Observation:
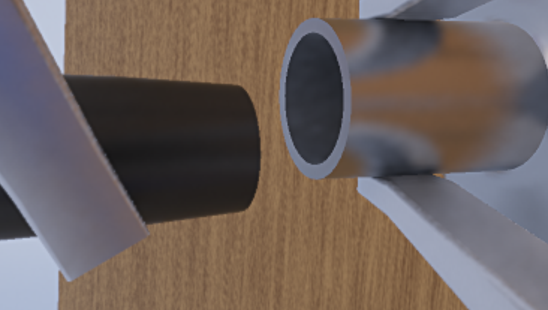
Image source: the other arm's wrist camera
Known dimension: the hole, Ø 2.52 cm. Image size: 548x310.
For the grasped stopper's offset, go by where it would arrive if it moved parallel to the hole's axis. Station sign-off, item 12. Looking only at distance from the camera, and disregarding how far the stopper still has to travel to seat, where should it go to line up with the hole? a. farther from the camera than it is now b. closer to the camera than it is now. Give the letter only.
a

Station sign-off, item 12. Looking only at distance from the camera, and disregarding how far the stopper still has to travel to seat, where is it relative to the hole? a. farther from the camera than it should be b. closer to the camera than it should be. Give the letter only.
b

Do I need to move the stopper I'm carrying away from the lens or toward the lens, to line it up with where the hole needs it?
I need to move it away from the lens.

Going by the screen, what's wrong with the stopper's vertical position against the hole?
It's low

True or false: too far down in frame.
True
